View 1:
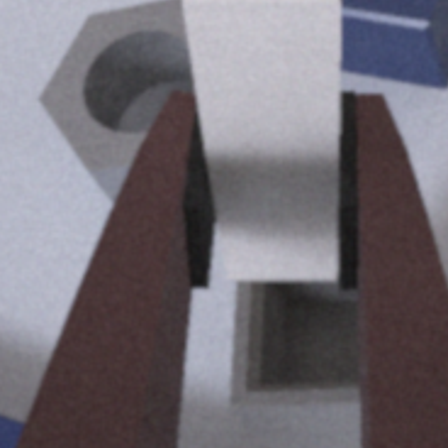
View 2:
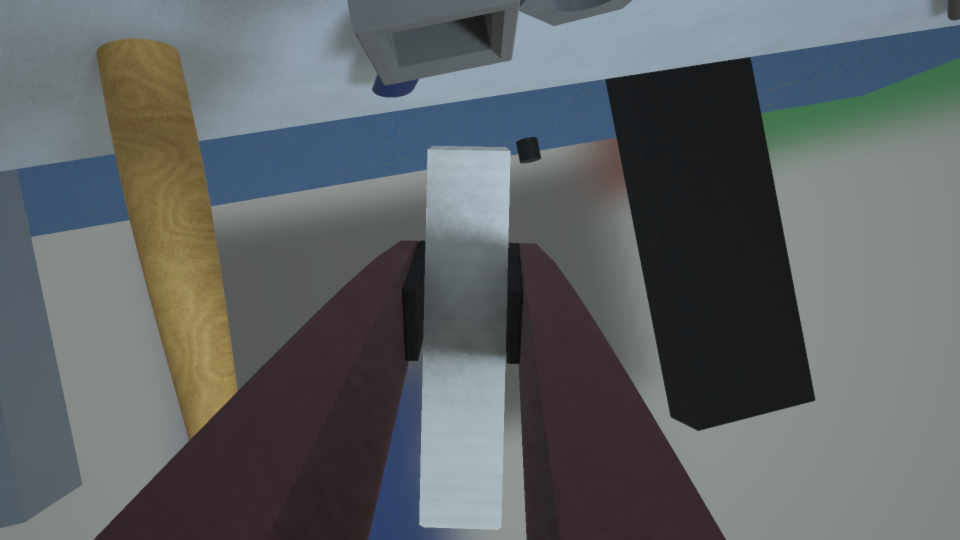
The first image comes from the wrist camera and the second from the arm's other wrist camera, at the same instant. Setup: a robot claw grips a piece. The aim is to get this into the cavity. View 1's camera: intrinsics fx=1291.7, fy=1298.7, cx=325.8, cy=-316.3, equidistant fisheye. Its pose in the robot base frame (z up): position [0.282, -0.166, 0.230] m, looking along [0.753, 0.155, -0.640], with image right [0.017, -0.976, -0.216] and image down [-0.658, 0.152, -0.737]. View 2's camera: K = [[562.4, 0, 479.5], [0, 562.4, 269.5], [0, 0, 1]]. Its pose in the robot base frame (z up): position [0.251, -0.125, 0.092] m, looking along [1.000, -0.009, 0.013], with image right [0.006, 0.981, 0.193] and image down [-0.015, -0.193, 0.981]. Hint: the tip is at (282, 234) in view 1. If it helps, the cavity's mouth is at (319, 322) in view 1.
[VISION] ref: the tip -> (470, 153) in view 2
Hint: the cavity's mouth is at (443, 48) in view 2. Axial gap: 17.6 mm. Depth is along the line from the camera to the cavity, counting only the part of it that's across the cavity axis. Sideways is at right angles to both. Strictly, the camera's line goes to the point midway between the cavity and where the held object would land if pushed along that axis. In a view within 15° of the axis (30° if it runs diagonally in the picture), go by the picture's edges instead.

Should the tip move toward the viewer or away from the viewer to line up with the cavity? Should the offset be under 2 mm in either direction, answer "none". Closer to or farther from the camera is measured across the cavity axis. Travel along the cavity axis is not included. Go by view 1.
Toward
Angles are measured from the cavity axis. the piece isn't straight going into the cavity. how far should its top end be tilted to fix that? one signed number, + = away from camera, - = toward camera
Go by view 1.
+6°
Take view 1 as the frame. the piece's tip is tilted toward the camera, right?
no
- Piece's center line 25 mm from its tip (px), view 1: (277, 149)
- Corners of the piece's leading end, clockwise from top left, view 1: (237, 192), (330, 193), (330, 277), (233, 276)
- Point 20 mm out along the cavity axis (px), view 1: (285, 270)
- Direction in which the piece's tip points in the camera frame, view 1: [0.00, 0.75, 0.66]
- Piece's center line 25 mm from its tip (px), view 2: (467, 286)
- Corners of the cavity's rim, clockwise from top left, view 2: (384, 38), (494, 16), (492, 57), (400, 75)
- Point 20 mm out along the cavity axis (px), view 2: (465, 161)
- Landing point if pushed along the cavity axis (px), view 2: (452, 60)
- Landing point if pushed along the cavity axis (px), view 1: (312, 282)
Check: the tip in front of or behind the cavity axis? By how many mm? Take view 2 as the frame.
6.5 mm behind
